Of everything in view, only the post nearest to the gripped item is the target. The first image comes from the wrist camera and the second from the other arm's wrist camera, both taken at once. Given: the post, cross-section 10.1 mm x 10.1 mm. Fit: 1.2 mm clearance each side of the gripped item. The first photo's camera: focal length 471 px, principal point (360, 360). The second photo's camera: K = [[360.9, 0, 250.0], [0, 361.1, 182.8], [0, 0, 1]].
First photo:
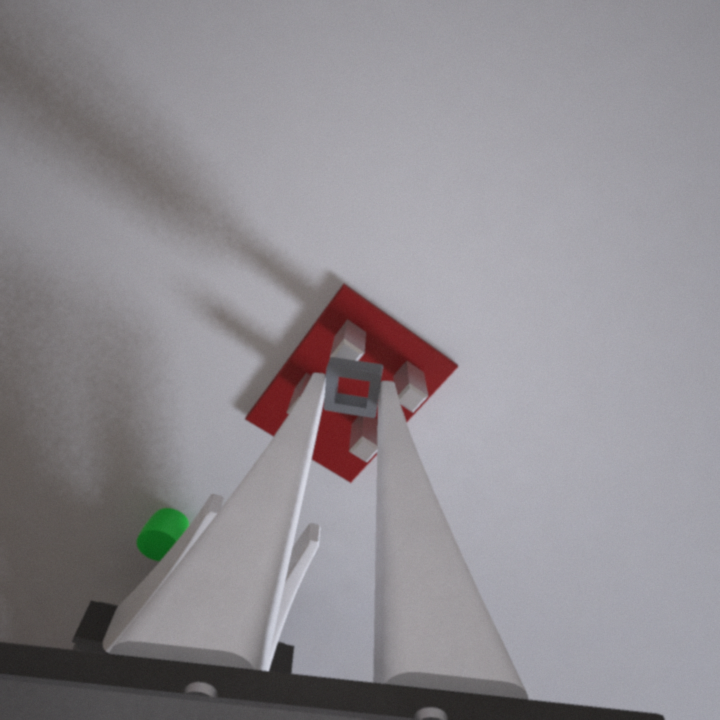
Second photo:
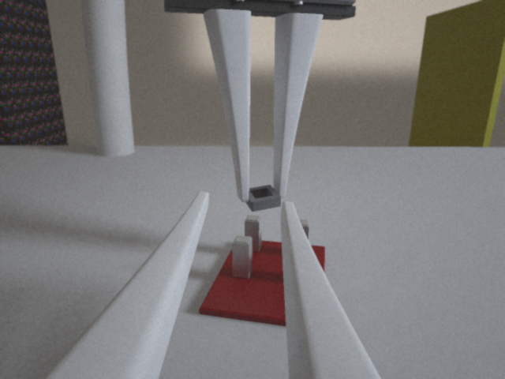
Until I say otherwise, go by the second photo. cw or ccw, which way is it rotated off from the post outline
ccw

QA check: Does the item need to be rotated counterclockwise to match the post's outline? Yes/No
No

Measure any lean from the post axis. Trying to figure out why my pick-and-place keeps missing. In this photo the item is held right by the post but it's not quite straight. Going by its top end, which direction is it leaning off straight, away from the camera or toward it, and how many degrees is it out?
Toward the camera, 7.5°

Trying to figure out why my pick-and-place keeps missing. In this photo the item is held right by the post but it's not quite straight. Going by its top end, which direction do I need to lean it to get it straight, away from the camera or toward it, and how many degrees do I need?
Away from the camera, 7.5°

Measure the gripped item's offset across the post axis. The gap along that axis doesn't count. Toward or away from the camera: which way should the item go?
Away from the camera

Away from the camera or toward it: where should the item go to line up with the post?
Away from it

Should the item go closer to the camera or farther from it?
Farther

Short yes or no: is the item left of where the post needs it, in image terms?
No

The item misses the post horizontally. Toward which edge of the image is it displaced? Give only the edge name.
right

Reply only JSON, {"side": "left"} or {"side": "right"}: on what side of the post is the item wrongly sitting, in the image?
{"side": "right"}
